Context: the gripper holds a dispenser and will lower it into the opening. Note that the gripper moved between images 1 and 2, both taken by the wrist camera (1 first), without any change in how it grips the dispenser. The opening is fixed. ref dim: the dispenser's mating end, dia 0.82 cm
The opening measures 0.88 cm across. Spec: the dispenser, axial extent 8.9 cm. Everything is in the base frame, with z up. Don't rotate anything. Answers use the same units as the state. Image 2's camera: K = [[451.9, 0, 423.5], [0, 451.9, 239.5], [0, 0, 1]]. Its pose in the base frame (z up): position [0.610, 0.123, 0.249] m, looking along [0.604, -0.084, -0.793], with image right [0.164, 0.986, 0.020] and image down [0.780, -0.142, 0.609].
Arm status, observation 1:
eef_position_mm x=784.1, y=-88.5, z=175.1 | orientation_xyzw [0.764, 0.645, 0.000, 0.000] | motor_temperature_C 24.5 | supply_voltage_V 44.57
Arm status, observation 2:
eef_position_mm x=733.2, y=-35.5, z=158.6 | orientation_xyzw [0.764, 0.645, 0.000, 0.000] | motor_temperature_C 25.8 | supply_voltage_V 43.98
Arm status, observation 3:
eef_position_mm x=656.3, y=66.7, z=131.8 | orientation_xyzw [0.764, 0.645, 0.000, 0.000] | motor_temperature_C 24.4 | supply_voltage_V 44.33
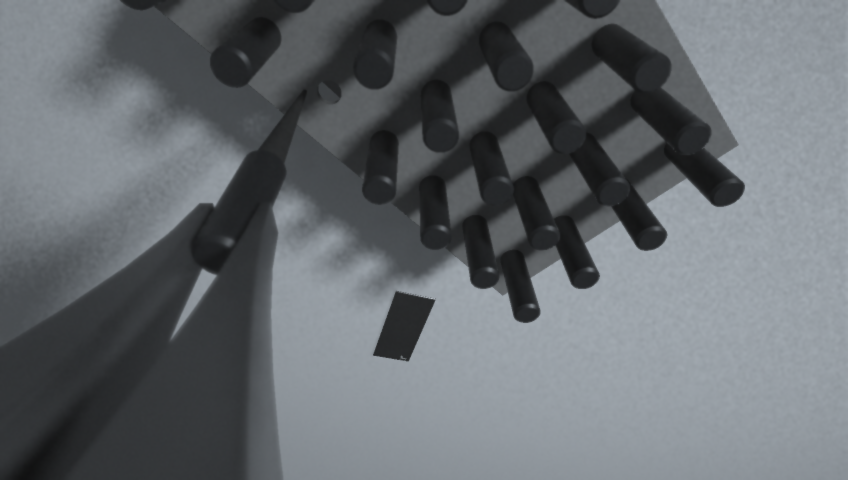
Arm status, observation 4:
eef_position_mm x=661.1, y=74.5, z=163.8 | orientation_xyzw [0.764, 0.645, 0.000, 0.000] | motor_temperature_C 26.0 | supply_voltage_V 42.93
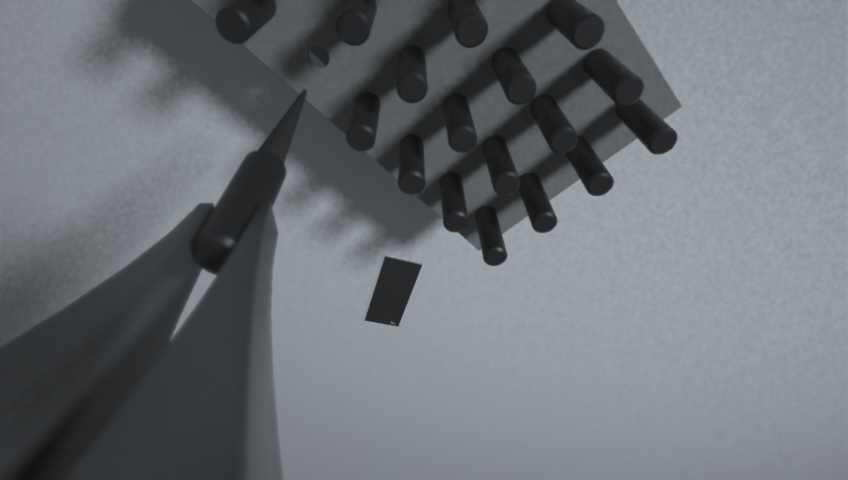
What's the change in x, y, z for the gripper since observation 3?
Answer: x=4.8, y=7.8, z=32.0
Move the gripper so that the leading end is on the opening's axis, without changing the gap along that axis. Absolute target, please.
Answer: x=658.9, y=74.4, z=163.8
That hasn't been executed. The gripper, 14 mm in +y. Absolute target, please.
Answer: x=661.1, y=88.5, z=163.8
